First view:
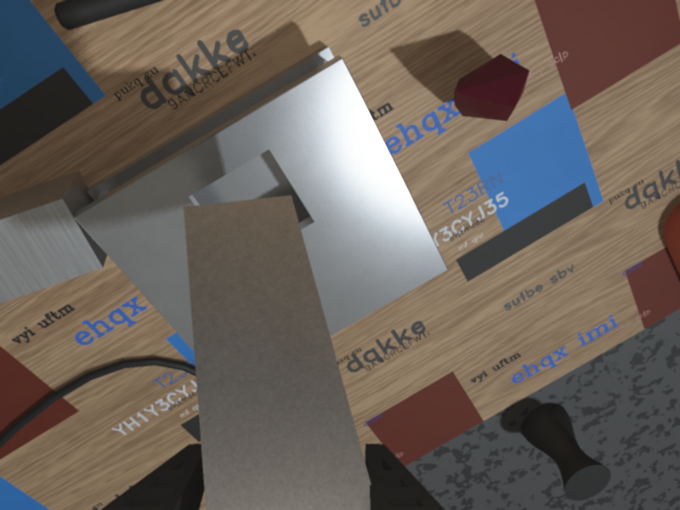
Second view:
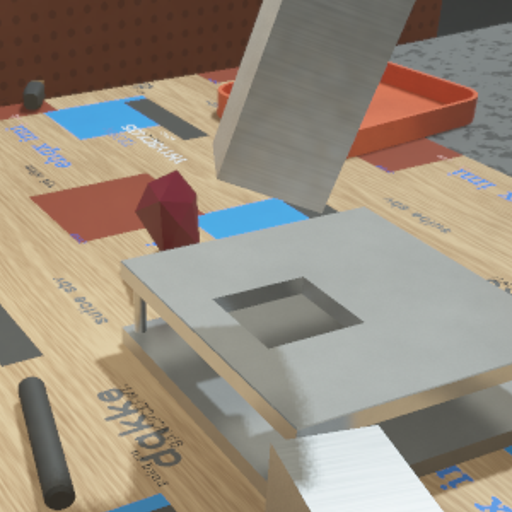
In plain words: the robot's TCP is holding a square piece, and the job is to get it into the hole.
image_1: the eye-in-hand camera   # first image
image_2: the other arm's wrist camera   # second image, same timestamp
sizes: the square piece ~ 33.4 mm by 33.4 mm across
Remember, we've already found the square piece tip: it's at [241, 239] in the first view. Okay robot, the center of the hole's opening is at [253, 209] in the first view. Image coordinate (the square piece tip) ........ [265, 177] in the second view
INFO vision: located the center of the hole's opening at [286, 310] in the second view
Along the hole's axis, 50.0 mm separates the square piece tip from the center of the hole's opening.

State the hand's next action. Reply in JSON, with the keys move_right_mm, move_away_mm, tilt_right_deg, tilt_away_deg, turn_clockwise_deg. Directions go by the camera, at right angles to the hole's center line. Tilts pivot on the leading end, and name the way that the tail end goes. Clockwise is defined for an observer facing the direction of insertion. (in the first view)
{"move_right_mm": 5.9, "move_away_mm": 11.4, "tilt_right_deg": -1, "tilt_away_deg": -18, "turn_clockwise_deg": -27}
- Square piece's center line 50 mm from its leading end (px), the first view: [263, 364]
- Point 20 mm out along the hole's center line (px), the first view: [257, 229]
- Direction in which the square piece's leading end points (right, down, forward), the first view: [-0.23, -0.71, 0.67]
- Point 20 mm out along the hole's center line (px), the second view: [291, 257]
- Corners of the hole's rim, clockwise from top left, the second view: [211, 299], [303, 276], [365, 322], [268, 348]
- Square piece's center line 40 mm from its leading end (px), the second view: [316, 46]
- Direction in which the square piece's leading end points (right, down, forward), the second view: [-0.31, 0.77, 0.55]
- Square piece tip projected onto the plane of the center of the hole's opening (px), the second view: [256, 319]
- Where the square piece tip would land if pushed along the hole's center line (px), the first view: [235, 186]
